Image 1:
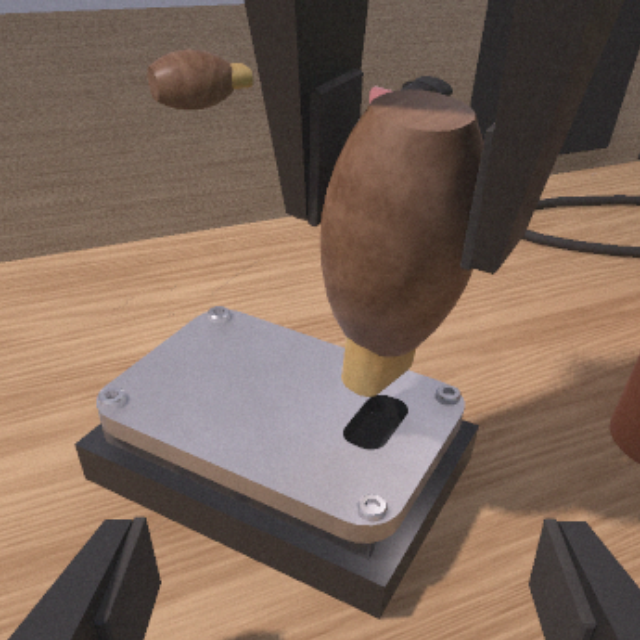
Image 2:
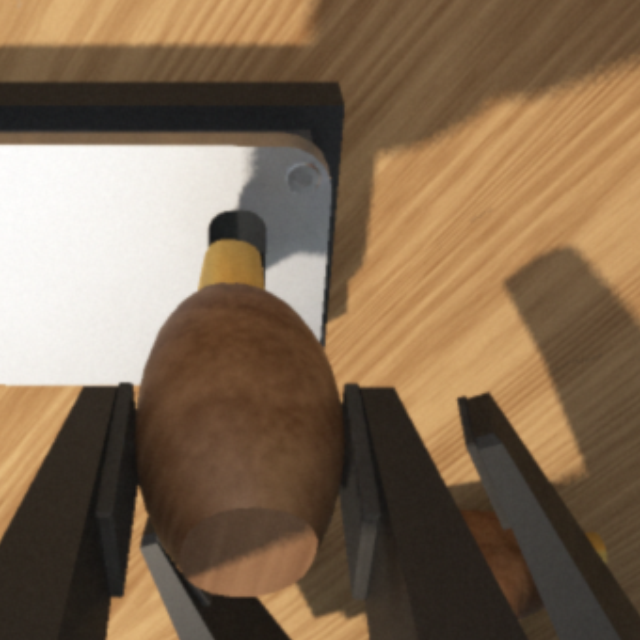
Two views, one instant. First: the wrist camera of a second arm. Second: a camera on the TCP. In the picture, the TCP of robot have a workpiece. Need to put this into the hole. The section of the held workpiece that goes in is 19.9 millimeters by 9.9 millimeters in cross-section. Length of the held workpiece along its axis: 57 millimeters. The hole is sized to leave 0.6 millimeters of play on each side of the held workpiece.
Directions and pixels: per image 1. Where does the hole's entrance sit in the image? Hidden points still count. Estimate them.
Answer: (376, 420)
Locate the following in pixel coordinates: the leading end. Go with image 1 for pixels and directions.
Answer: (377, 372)
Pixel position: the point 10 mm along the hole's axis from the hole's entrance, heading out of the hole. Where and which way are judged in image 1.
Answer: (380, 388)
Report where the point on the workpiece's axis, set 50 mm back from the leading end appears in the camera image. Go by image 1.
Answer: (415, 153)
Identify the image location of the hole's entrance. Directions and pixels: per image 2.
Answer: (237, 258)
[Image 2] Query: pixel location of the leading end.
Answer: (225, 284)
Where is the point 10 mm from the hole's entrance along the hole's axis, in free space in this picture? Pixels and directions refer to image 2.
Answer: (236, 287)
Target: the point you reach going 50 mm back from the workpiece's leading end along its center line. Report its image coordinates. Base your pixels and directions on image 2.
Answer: (244, 507)
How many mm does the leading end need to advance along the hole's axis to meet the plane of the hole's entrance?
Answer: 12 mm
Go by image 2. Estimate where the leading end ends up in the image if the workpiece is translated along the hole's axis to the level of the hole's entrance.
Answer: (226, 248)
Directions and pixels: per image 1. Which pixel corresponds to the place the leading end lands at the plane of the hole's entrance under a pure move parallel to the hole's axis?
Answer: (372, 413)
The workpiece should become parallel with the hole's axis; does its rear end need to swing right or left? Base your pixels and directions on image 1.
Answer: Left
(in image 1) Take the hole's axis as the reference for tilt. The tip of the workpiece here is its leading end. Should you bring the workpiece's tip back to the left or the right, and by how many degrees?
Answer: The right, 3°
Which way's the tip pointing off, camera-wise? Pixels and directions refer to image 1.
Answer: Away from the camera.
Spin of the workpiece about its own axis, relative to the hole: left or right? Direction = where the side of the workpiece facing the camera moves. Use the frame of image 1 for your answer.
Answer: Left
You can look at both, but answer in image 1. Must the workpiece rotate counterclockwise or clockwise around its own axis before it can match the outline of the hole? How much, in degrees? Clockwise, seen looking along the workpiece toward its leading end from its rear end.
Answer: Counterclockwise, 11°
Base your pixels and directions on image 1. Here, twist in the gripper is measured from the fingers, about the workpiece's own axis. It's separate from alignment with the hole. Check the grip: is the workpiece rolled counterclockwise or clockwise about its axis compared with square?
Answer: Clockwise
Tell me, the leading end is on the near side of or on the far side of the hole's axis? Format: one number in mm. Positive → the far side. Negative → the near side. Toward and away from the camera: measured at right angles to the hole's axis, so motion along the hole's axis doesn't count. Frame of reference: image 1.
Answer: 3
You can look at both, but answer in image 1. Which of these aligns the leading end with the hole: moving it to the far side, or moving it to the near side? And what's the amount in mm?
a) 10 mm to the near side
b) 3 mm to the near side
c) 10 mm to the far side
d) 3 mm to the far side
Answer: b
